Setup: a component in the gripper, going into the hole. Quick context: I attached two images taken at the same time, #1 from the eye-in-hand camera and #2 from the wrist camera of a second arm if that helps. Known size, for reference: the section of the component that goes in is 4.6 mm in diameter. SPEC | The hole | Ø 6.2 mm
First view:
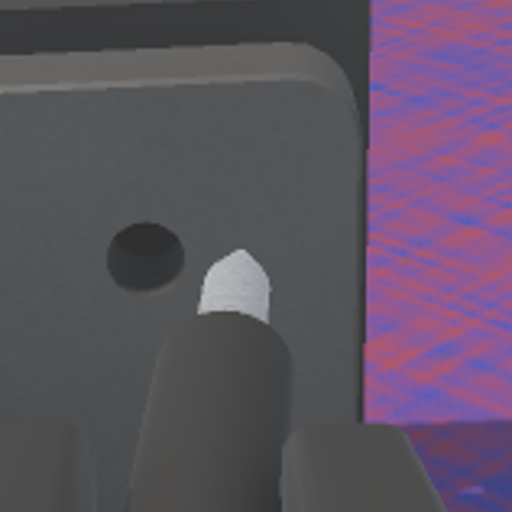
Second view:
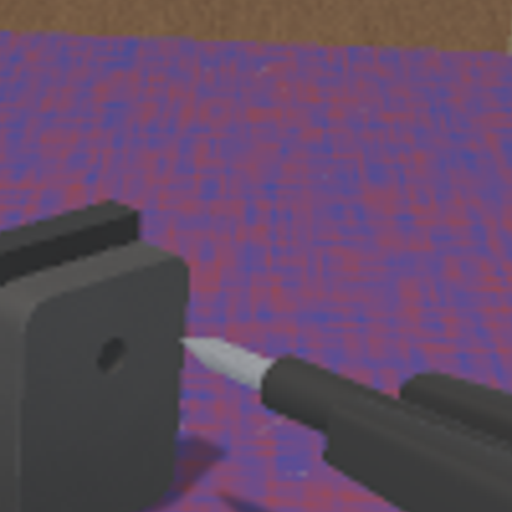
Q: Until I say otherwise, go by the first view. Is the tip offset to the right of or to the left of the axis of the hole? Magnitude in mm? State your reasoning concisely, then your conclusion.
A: Tip at [241, 253], hole at [146, 259]
Gap along the axis ≈ 7.9 mm
Pushed straight in, it lands at [237, 212]
Its miss has a component of 93.0 px to the right
Scale that way ≈ 12.96 px/mm
Offset = 93.0 / 12.96 = 7.2 mm
So: Right, 7.2 mm
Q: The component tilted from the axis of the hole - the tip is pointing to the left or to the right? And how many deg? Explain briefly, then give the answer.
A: Tip at [241, 253]
30 mm back along its center line: [216, 434]
If it were straight, that would be at [258, 459]
The difference has a component of 41.4 px to the left
At about 17.2 px/mm, that's 41.4 / 17.2 = 2.4 mm
Its rear end leans asin(2.4 / 30) = 5° that way, so its tip points to the right
So: Right, 5°
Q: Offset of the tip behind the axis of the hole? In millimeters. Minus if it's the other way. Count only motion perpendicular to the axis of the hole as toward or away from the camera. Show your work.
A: The first view: tip at [241, 253], hole at [146, 259]
The second view: tip at [182, 340], hole at [112, 356]
Let g be the gap along the axis, d the offset away from the first view's camera, and s the offset to the right in the first view
s ≈ 7.2 mm
In the first view it looks -0.7 mm out along the axis: 0.4 g + 0.92 d - 0.06 s = -0.7
In the second view it looks 8.7 mm out along the axis: 0.76 g + 0.34 d + 0.55 s = 8.7
Solving: g = 7.9 mm, d = -3.7 mm
So: -3.7
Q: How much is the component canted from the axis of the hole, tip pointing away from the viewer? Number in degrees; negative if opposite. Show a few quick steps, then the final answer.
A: If it were straight, the component would be seen about 23° from end-on
It's seen about 20° from end-on
Its rear end leans 23 - 20 = 3° toward the viewer, so its tip points away from the viewer
So: 3
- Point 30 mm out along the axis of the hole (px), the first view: [140, 450]
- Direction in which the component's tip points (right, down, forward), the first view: [0.08, -0.51, 0.85]
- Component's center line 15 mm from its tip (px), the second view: [249, 369]
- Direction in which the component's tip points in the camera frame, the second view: [-0.55, -0.36, 0.76]
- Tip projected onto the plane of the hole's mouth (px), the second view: [147, 324]
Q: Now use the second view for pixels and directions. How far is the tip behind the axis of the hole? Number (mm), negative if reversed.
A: 4.3
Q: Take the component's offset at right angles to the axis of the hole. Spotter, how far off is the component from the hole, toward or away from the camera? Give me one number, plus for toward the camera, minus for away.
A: -4.3 mm
